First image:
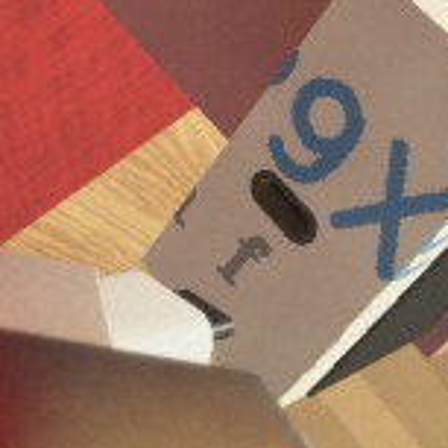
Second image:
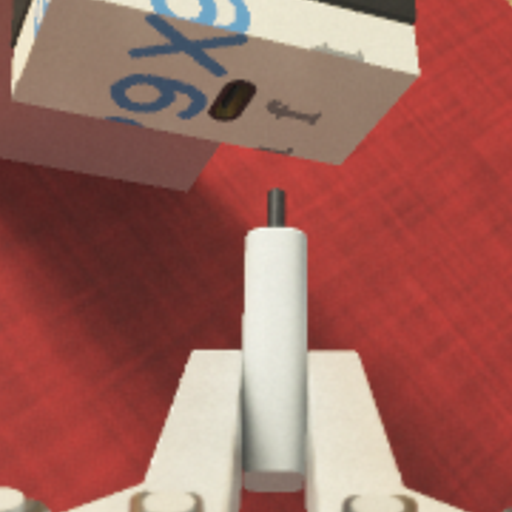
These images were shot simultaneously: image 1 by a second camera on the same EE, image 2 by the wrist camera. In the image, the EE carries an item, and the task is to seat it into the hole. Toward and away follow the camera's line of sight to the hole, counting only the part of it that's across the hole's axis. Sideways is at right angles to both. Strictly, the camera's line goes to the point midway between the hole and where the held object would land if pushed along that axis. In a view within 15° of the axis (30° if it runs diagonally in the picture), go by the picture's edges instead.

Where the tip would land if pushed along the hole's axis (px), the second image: (269, 76)
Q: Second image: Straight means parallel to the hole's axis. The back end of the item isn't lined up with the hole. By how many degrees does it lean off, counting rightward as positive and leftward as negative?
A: -3.4°
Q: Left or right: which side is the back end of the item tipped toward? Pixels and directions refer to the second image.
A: Left
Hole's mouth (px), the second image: (232, 101)
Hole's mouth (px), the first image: (283, 207)
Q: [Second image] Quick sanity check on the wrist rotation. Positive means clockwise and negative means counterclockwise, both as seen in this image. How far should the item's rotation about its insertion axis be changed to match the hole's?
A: 23.6°
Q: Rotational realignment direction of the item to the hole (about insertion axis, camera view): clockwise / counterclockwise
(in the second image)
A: clockwise
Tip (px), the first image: (207, 312)
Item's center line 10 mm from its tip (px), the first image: (144, 327)
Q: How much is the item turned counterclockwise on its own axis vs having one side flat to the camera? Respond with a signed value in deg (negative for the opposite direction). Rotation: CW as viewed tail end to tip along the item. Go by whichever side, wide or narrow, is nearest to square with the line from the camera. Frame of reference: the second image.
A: 0.0
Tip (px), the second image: (276, 200)
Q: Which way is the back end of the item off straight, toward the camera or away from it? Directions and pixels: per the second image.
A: Away from the camera, by 4.7°.
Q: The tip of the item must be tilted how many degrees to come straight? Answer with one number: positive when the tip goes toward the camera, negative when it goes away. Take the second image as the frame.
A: -4.7°
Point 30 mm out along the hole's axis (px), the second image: (238, 278)
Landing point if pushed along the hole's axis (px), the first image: (312, 268)
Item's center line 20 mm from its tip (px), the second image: (275, 337)
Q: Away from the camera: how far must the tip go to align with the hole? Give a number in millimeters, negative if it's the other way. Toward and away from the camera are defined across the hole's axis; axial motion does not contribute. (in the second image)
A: 5.8
